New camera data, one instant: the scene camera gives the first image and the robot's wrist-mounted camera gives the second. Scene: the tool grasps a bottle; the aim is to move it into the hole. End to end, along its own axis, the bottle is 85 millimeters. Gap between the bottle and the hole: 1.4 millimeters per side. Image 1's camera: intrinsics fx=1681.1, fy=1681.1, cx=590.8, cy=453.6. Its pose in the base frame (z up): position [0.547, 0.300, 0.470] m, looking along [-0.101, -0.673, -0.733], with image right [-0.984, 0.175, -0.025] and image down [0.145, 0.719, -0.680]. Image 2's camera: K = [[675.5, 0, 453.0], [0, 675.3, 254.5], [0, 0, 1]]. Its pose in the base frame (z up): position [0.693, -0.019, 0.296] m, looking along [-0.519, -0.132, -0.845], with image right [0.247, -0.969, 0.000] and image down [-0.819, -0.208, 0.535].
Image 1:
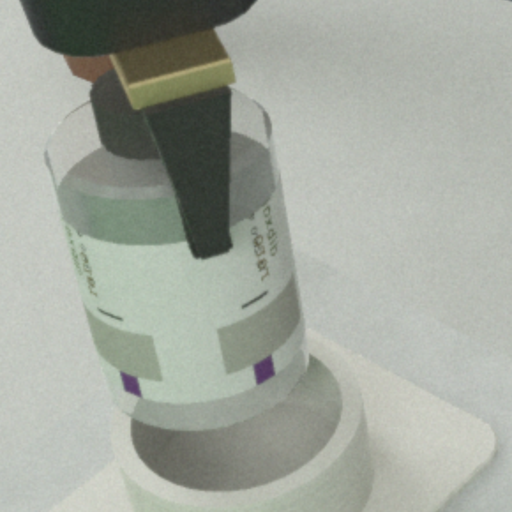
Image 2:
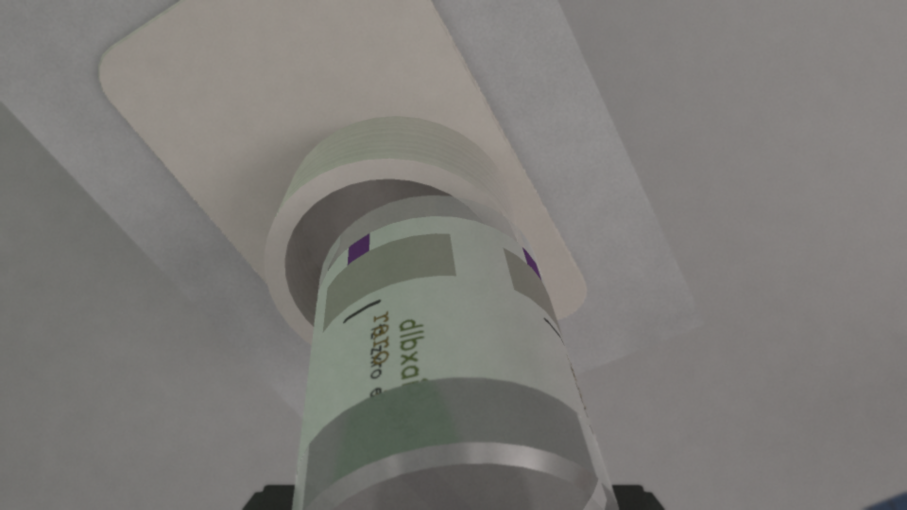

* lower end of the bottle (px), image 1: (209, 370)
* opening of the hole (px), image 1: (236, 413)
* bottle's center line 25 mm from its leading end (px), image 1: (192, 294)
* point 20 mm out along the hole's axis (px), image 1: (223, 359)
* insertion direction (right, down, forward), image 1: [0.02, 0.68, 0.73]
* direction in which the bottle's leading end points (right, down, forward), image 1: [0.02, 0.75, 0.66]
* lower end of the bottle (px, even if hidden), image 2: (430, 285)
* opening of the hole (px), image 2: (393, 276)
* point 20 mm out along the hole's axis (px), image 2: (387, 324)
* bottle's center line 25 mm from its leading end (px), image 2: (437, 355)
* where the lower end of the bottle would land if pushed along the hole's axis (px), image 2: (431, 266)
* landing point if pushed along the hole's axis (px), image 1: (215, 393)
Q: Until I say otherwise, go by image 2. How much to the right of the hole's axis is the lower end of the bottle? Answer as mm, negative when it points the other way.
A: 9.5
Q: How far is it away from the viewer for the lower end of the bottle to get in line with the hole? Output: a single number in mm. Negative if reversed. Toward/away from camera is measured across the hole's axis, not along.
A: 4.2
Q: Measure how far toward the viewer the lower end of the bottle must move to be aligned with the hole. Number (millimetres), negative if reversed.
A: -4.2
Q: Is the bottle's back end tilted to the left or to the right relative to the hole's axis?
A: right
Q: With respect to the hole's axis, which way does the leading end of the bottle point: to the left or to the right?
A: left
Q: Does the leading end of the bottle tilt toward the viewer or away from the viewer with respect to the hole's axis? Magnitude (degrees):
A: 2 degrees toward
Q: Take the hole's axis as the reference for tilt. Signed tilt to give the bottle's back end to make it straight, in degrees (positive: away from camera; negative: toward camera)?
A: -2°
